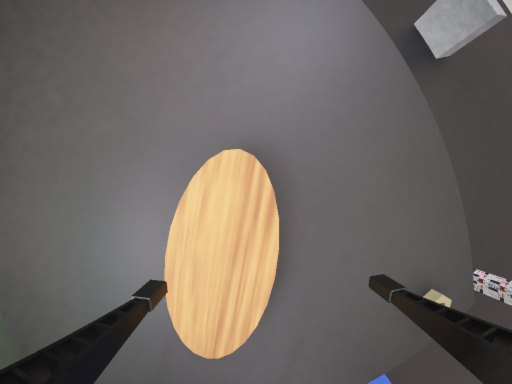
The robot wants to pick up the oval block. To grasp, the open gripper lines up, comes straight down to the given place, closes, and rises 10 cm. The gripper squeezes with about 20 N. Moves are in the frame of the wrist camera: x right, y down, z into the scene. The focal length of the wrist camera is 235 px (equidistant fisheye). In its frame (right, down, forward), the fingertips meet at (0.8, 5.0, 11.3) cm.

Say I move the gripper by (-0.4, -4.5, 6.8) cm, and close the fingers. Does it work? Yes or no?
No

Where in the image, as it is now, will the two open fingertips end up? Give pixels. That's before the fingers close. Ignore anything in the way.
(191, 198) and (329, 197)

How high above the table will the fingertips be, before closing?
1.5 cm
